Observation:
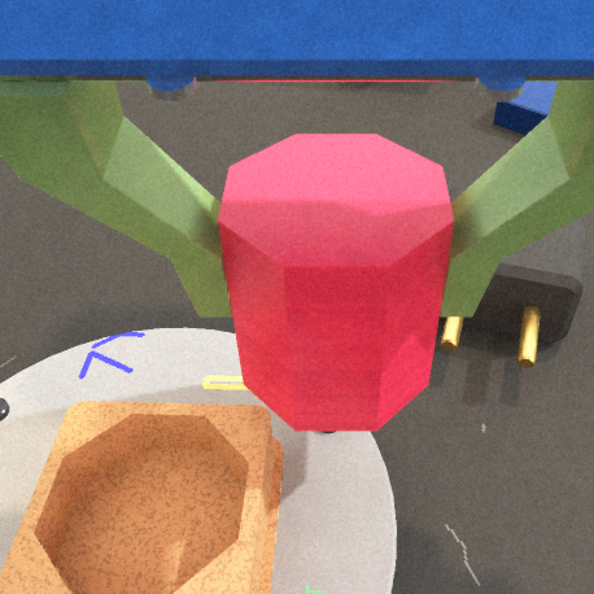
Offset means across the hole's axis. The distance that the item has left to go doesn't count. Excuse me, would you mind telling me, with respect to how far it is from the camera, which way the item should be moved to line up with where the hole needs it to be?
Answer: Nearer the camera

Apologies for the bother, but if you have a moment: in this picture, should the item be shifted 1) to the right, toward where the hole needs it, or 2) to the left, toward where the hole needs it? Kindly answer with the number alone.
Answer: 2
